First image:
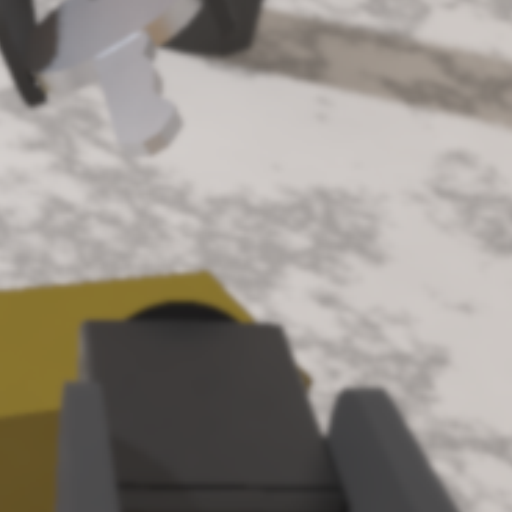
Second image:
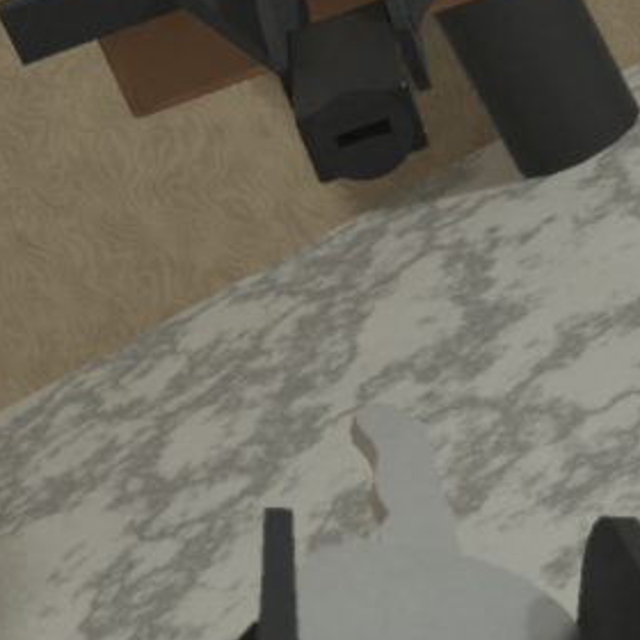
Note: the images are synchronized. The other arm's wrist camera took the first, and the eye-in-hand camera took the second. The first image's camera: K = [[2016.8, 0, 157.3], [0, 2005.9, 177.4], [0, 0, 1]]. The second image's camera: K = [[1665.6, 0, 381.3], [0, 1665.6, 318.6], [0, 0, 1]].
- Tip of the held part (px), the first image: x=155, y=144
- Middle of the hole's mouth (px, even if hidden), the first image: x=179, y=381
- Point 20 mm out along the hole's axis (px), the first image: x=159, y=290
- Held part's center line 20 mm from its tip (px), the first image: x=132, y=75
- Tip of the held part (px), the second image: x=383, y=412
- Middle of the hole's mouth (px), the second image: x=363, y=135
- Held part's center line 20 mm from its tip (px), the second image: x=407, y=517
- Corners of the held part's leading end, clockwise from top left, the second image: x=374, y=401, x=396, y=405, x=391, y=423, x=369, y=419
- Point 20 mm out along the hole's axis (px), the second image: x=376, y=207
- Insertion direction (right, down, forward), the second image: [-0.09, -0.53, 0.85]
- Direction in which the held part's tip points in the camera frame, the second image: [-0.11, -0.41, 0.91]
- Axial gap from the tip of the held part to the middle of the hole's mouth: 62.3 mm
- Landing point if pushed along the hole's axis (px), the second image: x=340, y=136
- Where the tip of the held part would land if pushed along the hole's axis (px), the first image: x=216, y=371

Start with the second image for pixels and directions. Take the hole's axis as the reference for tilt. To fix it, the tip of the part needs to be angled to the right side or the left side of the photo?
It needs to be angled to the right side.

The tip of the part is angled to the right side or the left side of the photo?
It is angled to the left side.

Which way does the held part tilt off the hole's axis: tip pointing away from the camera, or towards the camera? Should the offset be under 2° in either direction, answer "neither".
Away

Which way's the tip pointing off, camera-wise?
Away from the camera.

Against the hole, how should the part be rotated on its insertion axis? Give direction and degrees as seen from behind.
Anticlockwise 34°

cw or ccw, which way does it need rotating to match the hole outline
ccw

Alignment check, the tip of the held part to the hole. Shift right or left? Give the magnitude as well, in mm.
2.9 mm right
